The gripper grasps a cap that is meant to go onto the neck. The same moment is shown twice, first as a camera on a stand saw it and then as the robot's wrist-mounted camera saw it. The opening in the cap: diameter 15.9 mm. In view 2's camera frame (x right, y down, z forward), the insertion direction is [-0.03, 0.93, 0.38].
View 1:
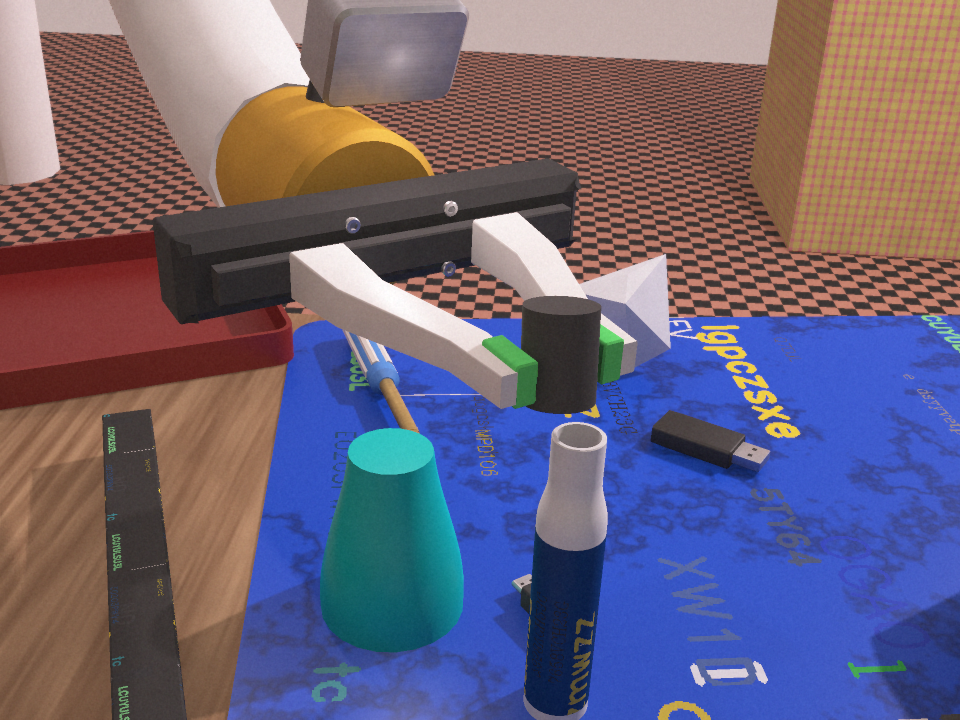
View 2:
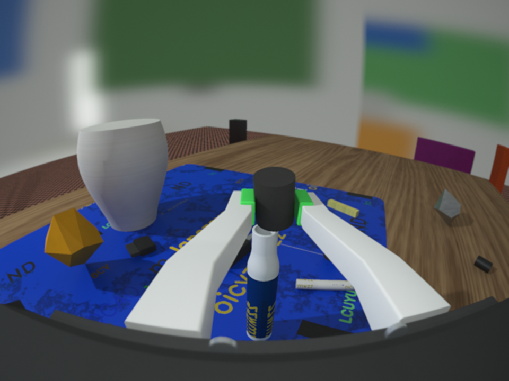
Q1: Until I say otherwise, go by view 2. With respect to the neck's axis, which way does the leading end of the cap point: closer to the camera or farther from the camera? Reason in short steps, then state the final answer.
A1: Leading end at (274, 219)
20 mm back along its center line: (274, 186)
If it were straight, that would be at (277, 183)
The difference has a component of 2.5 px closer to the camera
At about 0.74 px/mm, that's 2.5 / 0.74 = 3.4 mm
Its upper end leans asin(3.4 / 20) = 10° that way, so its leading end points farther from the camera
Final answer: farther
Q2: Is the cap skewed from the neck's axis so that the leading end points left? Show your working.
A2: Leading end at (274, 219)
20 mm back along its center line: (274, 186)
If it were straight, that would be at (277, 183)
The difference has a component of 2.9 px left
At about 2.11 px/mm, that's 2.9 / 2.11 = 1.4 mm
Its upper end leans asin(1.4 / 20) = 4° that way, so its leading end points right
Final answer: no
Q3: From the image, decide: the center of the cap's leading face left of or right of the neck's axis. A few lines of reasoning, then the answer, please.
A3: Leading end at (274, 219), neck at (265, 229)
Gap along the axis ≈ 8.9 mm
Pushed straight on, it lands at (273, 234)
Its miss has a component of 8.7 px right
Scale that way ≈ 1.86 px/mm
Offset = 8.7 / 1.86 = 4.7 mm
Final answer: right
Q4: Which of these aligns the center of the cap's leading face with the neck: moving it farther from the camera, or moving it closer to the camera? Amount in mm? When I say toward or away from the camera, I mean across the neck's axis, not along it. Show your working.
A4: View 2: leading end at (274, 219), neck at (265, 229)
View 1: leading end at (557, 401), neck at (579, 435)
Let g be the gap along the axis, d the offset away from view 2's camera, and s the offset to the right in view 2
s ≈ 4.6 mm
In view 2 it looks 5.3 mm out along the axis: 0.86 g + 0.51 d - 0.01 s = 5.3
In view 1 it looks 8.2 mm out along the axis: 0.85 g - 0.44 d - 0.28 s = 8.2
Solving: g = 8.9 mm, d = -4.5 mm
Final answer: farther, 4.5 mm
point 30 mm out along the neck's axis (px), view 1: (588, 331)
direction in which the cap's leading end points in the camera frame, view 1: [-0.02, 0.96, 0.29]
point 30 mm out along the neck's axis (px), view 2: (268, 177)
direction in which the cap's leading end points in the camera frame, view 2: [0.06, 0.85, 0.52]
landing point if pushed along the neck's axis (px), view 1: (555, 431)
